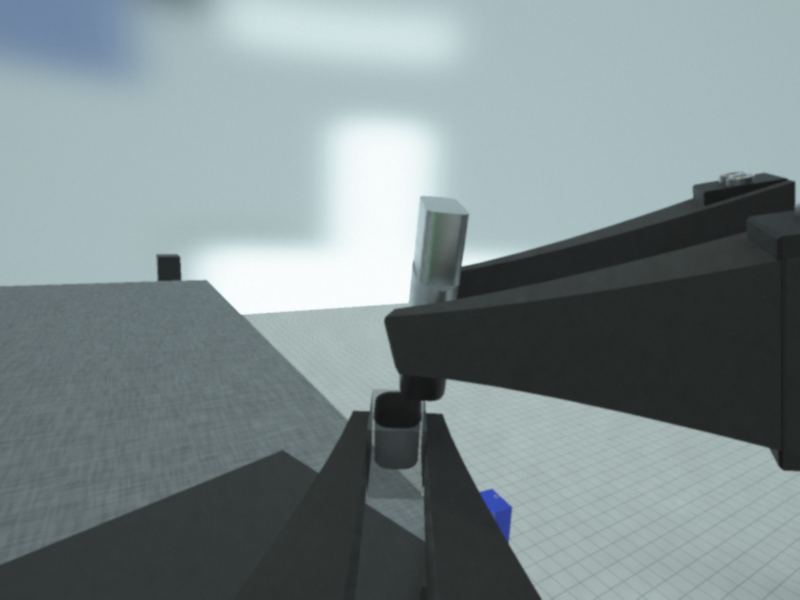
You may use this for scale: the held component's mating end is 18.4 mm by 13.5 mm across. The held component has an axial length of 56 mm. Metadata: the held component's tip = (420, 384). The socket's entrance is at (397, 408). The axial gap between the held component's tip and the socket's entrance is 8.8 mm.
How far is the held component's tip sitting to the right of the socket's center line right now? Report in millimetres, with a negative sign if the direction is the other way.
+6.8

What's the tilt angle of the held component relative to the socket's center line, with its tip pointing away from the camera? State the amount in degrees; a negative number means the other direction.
0

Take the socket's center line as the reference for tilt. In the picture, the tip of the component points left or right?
left

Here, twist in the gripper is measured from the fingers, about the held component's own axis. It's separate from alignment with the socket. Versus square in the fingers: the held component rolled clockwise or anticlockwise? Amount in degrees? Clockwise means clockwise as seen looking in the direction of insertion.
25° anticlockwise

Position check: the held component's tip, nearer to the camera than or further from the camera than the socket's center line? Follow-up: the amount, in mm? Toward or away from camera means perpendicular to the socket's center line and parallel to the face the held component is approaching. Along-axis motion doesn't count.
0.5 mm further

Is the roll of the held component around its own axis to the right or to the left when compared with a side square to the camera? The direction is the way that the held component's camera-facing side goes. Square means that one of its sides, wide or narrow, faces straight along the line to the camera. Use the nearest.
Right

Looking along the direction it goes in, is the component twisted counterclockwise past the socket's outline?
Yes.

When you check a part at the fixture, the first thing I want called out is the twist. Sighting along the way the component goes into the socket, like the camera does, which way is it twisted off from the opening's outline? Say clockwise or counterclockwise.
counterclockwise
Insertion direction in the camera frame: [-0.04, 0.93, 0.36]
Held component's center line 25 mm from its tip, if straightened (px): (425, 310)
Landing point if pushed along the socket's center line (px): (419, 409)
